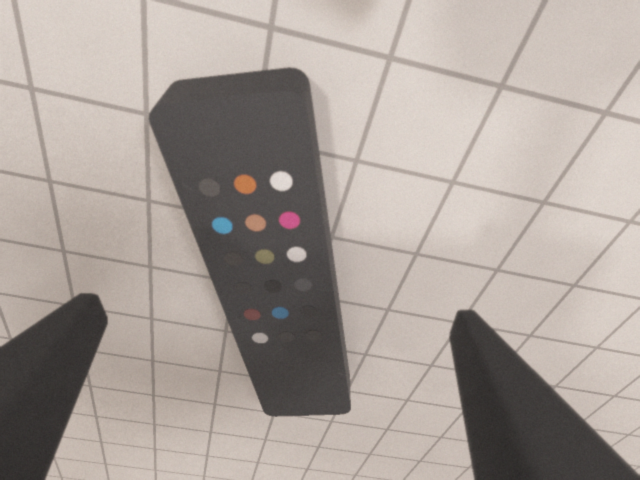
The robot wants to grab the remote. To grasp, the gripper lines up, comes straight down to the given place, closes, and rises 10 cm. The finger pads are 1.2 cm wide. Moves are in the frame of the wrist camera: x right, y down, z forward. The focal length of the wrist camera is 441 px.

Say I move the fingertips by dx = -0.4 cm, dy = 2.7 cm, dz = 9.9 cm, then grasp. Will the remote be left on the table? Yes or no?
No
